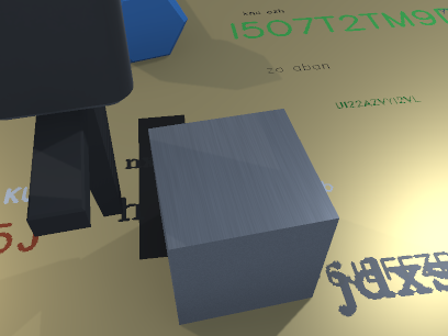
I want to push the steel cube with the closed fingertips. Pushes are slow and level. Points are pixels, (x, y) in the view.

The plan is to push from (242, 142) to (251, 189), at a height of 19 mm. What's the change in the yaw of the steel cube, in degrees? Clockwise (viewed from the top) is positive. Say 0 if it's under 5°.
13
